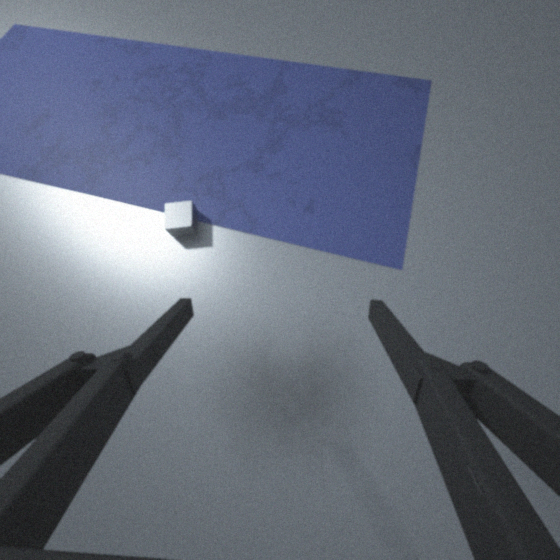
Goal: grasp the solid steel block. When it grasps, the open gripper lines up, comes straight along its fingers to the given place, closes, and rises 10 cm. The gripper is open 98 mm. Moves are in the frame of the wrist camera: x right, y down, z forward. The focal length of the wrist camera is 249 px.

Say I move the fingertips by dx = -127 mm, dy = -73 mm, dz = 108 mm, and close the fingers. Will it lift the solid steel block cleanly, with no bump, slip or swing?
Yes

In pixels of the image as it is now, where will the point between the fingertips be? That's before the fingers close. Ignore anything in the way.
(151, 222)

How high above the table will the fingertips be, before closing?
7 mm

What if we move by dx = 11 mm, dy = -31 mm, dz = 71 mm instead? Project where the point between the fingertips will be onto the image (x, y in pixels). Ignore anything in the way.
(292, 261)

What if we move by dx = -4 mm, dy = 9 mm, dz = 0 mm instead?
(271, 323)

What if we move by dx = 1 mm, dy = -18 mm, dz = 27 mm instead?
(281, 276)

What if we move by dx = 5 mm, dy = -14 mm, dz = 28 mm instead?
(287, 282)
